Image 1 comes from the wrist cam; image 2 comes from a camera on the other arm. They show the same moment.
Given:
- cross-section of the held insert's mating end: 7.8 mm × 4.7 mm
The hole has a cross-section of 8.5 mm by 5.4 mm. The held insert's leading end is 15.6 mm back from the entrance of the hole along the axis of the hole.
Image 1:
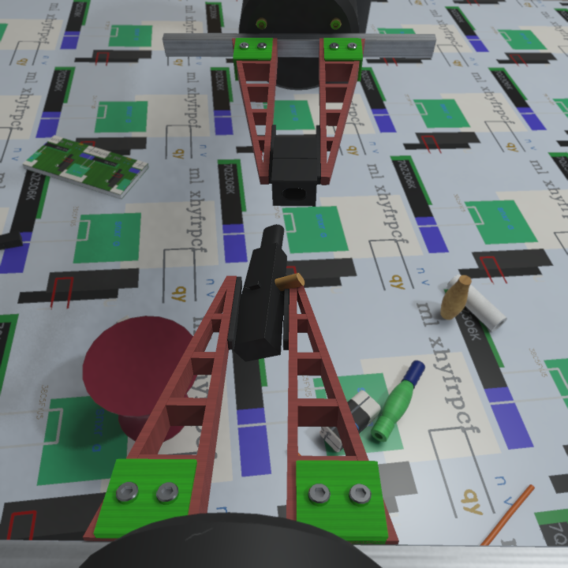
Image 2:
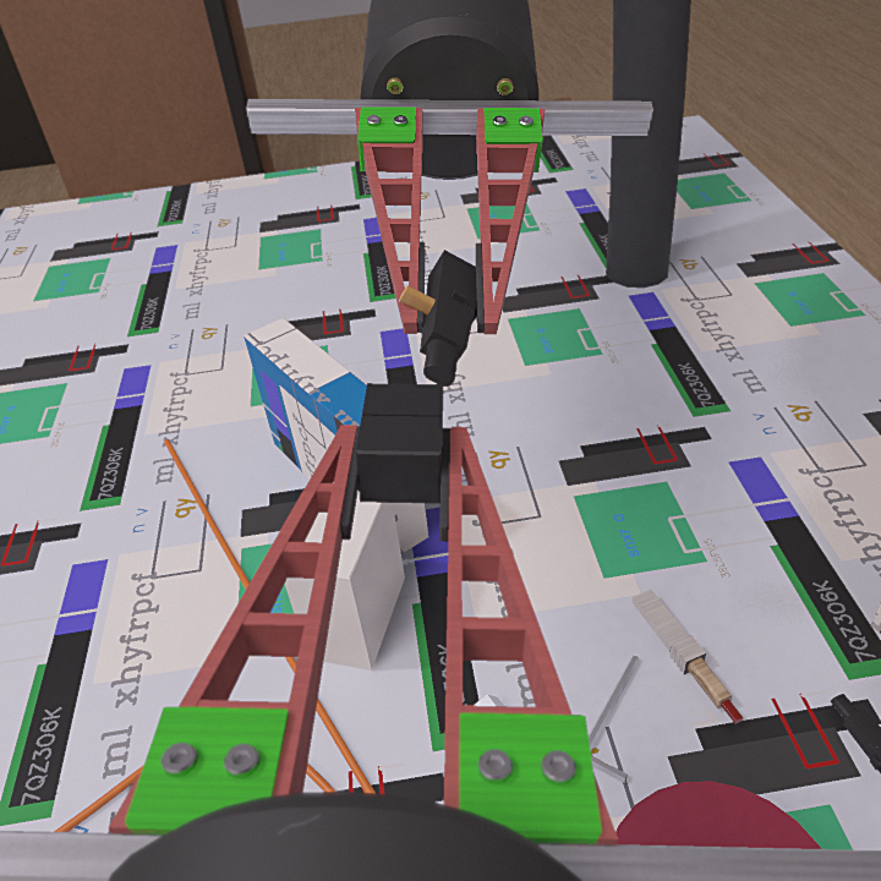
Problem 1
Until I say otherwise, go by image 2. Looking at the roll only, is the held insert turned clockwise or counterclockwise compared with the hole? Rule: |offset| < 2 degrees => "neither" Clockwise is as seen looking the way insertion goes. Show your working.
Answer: Across its tip, its midline runs from (424, 368) to (453, 383)
Matched to the hole, that would run from (422, 375) to (455, 377)
So it's rolled about 28° counterclockwise
Answer: Counterclockwise
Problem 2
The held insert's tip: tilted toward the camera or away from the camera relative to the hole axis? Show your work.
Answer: Tip at (438, 376)
30 mm back along its center line: (449, 308)
If it were straight, that would be at (441, 314)
The difference has a component of 6.0 px toward the camera
At about 3.43 px/mm, that's 6.0 / 3.43 = 1.7 mm
Its rear end leans asin(1.7 / 30) = 3° that way, so its tip points away from the camera
Answer: Away
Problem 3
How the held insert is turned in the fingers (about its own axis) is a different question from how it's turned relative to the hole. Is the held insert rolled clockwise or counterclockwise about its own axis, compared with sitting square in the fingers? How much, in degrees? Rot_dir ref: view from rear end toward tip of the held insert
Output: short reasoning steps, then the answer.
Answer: Across its tip, its midline runs from (424, 368) to (453, 383)
Square in the fingers, that would run from (422, 375) to (455, 377)
So it's rolled about 28° counterclockwise
Answer: Counterclockwise, 28 degrees
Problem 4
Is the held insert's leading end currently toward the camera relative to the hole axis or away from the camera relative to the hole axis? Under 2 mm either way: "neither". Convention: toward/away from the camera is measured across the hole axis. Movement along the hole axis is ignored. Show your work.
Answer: Image 2: tip at (438, 376), hole at (406, 408)
Image 1: tip at (273, 229), hole at (294, 194)
Let g be the gap along the axis, d the offset away from image 2's camera, and s the offset to the right in image 2
s ≈ 6.9 mm
In image 2 it looks 8.1 mm out along the axis: 0.57 g - 0.82 d + 0.03 s = 8.1
In image 1 it looks 12.3 mm out along the axis: 0.71 g + 0.7 d + 0.06 s = 12.3
Solving: g = 15.6 mm, d = 1.2 mm
Answer: neither
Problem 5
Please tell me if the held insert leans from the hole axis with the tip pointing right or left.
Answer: Left
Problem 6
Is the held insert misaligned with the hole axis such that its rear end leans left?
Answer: No
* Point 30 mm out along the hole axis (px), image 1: (292, 260)
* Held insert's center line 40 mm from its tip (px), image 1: (258, 325)
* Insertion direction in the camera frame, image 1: [0.03, -0.82, 0.58]
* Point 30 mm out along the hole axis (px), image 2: (412, 338)
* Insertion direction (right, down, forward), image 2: [-0.02, 0.60, -0.80]
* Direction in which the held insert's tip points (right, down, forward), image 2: [-0.09, 0.64, -0.76]
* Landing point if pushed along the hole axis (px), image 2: (437, 414)
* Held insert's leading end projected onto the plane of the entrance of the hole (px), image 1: (275, 197)
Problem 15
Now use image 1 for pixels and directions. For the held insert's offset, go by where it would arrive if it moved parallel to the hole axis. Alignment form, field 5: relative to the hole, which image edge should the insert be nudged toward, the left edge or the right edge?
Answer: Right edge
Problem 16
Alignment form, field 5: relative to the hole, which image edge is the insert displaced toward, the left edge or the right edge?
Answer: Left edge
